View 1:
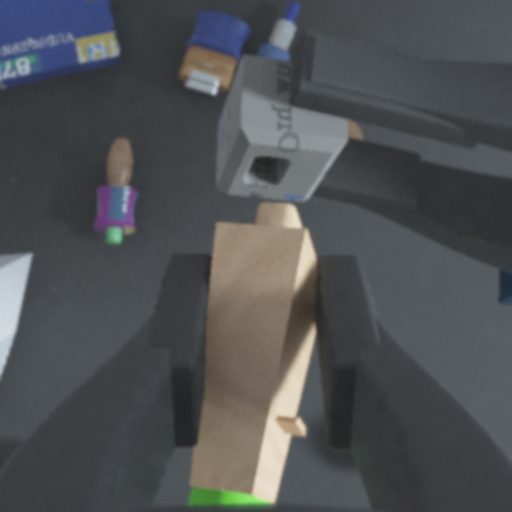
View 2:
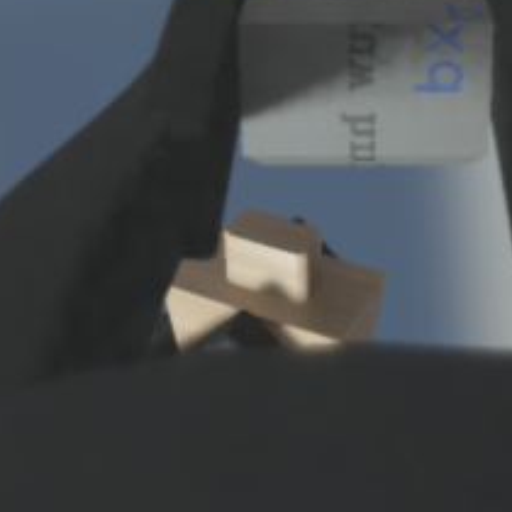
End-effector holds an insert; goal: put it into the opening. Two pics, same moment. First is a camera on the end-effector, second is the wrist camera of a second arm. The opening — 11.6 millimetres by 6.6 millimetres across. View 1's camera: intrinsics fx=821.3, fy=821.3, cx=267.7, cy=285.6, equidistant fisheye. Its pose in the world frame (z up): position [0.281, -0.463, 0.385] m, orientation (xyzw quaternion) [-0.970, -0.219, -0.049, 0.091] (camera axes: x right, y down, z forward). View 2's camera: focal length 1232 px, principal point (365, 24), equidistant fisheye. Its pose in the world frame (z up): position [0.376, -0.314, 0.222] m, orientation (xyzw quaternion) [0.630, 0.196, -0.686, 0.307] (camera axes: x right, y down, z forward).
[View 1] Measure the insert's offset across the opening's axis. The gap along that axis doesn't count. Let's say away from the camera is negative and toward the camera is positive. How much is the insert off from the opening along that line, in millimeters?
+10 mm
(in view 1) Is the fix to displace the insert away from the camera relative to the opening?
Yes
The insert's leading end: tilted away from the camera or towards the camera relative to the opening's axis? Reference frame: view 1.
away
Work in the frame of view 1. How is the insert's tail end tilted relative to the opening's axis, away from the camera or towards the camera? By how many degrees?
3° towards
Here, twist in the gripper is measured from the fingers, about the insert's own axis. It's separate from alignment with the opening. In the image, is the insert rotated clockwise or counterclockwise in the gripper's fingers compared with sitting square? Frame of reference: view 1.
counterclockwise
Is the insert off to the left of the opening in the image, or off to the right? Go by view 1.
It's off to the right.
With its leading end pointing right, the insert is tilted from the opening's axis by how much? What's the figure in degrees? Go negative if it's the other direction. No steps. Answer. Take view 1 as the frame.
+9
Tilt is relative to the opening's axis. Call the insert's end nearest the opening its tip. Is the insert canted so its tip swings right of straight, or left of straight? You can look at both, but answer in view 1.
Right
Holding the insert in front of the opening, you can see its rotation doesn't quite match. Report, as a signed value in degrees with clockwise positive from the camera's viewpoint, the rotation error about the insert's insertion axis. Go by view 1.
-24 degrees
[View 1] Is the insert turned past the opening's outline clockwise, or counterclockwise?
counterclockwise
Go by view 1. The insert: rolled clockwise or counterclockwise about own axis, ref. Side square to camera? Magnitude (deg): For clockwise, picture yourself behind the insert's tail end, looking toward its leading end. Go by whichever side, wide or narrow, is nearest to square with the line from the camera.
14° counterclockwise
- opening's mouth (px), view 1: (266, 171)
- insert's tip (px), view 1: (281, 218)
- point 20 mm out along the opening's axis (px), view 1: (265, 274)
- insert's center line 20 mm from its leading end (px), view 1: (262, 331)
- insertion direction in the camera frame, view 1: [0.01, -0.95, 0.31]
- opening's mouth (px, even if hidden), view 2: (359, 127)
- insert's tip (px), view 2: (272, 231)
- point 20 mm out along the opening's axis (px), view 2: (359, 277)
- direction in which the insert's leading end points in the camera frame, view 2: [0.02, -0.88, -0.47]
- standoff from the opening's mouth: 13 mm
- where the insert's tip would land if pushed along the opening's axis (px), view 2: (269, 128)
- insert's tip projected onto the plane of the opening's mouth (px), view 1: (281, 146)
